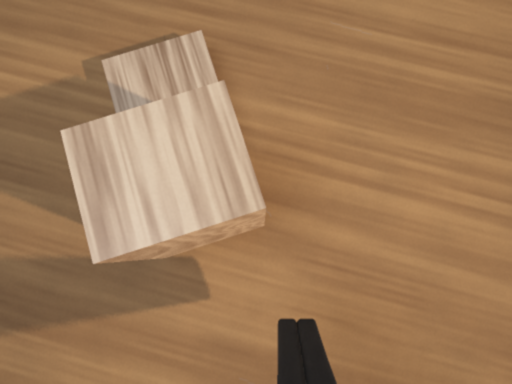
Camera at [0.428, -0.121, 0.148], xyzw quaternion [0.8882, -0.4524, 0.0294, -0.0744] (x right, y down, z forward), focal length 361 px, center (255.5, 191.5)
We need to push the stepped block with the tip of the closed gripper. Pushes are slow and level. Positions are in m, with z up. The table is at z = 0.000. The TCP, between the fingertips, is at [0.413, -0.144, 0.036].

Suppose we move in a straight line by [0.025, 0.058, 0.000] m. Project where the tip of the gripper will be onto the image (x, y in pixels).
[191, 157]

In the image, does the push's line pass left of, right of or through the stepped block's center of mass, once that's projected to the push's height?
Right of it

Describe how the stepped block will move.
It slides, and turns counterclockwise by about 10° (seen from above).
